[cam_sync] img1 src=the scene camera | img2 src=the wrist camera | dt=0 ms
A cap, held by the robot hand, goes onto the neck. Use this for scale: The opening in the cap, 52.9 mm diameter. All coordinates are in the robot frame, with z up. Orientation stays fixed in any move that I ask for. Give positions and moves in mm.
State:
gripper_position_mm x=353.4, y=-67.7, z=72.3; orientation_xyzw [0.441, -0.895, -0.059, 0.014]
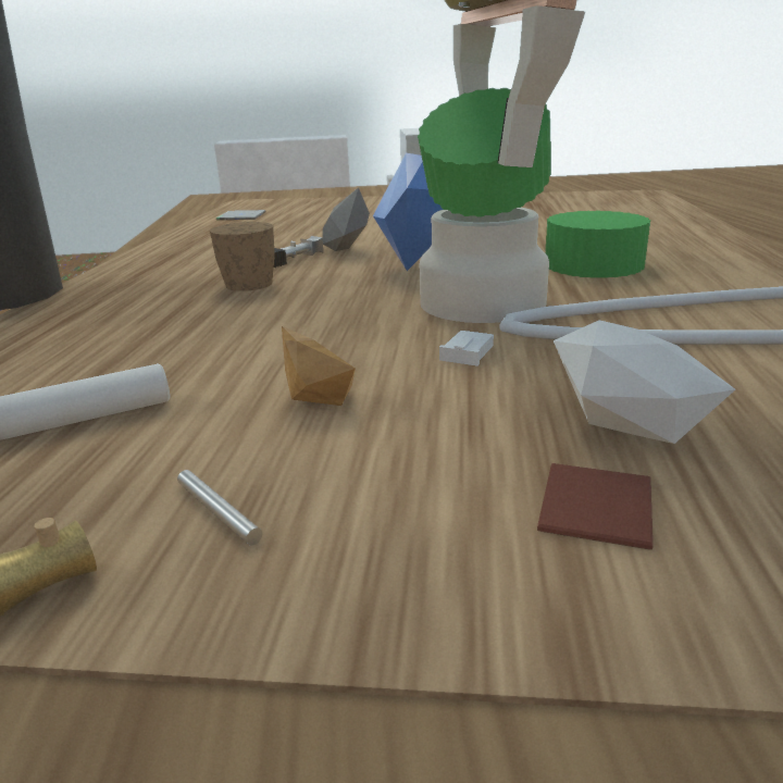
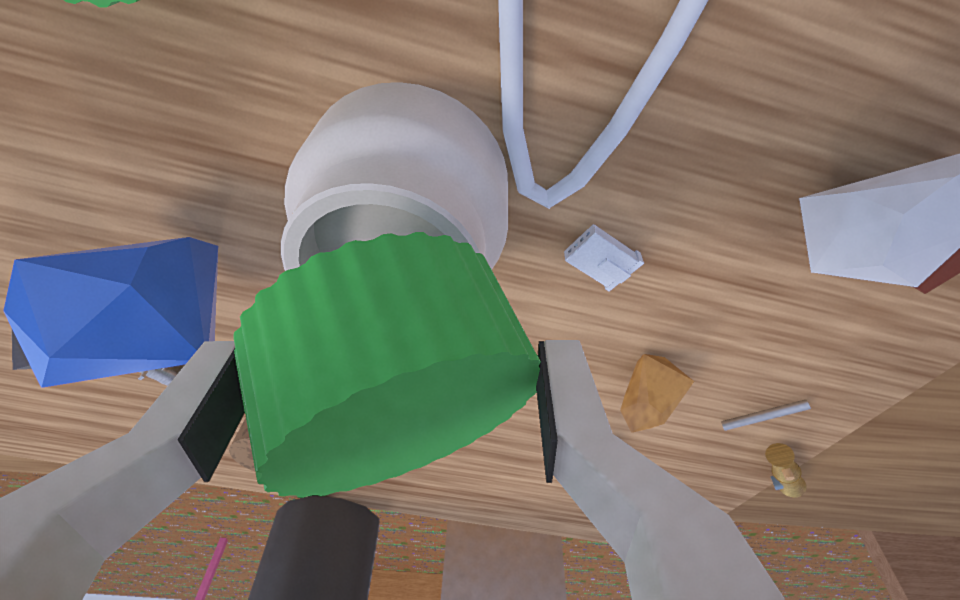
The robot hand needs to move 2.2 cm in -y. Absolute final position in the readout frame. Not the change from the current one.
x=353.4, y=-89.7, z=72.3
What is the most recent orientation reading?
[0.441, -0.895, -0.059, 0.014]
